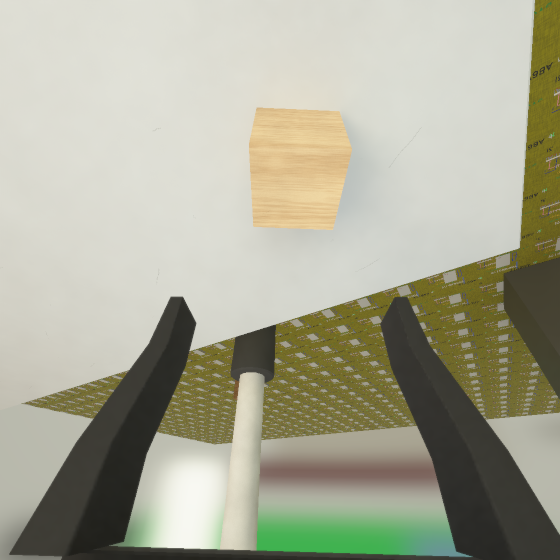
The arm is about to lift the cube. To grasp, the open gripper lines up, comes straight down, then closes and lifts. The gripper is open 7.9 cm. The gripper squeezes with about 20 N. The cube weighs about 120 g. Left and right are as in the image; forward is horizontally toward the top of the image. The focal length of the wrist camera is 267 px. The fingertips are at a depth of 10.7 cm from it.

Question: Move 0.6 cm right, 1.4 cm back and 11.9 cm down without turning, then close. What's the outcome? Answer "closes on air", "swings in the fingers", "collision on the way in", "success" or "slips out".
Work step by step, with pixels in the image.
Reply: Open fingertips: (241, 184) and (349, 183)
Their height above the table: 3.5 cm
Way in: clear.
The fingers overlap it by 2.4 cm from their tips.
Width at the pads: 5.9 cm
Once gripped, the pads press on it head-on.
Weight: about 120 g
Center of mass: (295, 170), 0.7 cm horizontally from the middle of where it's gripped
The pads can hold that.
Answer: success

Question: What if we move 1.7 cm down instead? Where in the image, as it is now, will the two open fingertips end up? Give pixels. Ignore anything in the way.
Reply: (199, 279) and (377, 279)

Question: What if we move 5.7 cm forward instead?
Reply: (129, 182) and (461, 179)

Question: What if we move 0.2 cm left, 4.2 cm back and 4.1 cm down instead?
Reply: (220, 292) and (347, 293)

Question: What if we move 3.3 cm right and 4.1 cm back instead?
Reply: (274, 355) and (426, 356)
